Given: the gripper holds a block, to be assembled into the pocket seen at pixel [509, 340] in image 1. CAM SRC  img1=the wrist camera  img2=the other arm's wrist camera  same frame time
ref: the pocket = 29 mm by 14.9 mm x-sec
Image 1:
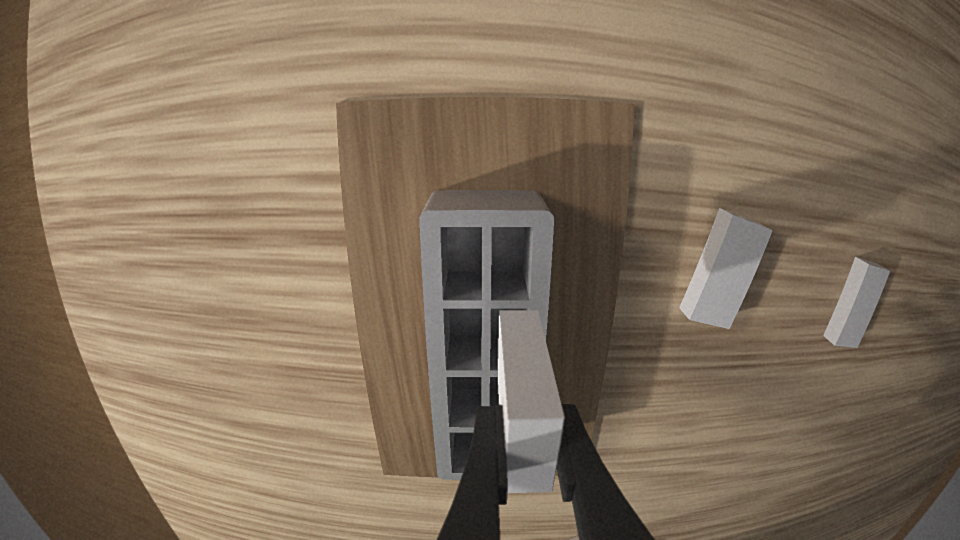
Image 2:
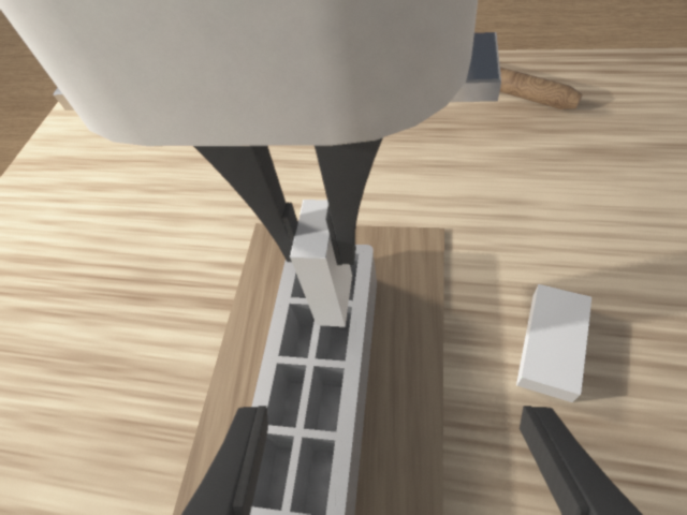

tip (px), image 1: (517, 344)
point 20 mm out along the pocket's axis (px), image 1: (512, 369)
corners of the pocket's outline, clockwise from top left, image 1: (490, 308), (529, 308), (525, 370), (489, 370)
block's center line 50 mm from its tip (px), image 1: (530, 443)
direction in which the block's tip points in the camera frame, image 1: [0.00, -0.37, 0.93]
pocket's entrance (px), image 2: (334, 332)
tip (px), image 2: (334, 299)
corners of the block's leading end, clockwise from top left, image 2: (325, 274), (352, 275), (345, 327), (316, 325)
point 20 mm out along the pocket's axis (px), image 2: (328, 313)
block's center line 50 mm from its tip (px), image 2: (316, 236)
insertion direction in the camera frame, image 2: [0.12, 0.55, 0.82]
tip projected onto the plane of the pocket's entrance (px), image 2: (339, 316)
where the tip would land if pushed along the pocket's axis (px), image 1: (513, 321)

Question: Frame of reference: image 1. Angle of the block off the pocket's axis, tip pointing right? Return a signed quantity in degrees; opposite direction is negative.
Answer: 0

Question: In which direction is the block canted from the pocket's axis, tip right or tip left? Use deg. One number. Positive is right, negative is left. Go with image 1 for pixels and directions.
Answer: 0

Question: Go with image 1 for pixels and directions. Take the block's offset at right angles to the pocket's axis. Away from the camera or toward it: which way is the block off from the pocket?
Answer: toward

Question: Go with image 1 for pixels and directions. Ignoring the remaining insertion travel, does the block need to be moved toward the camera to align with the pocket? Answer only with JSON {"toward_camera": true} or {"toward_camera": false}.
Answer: {"toward_camera": false}
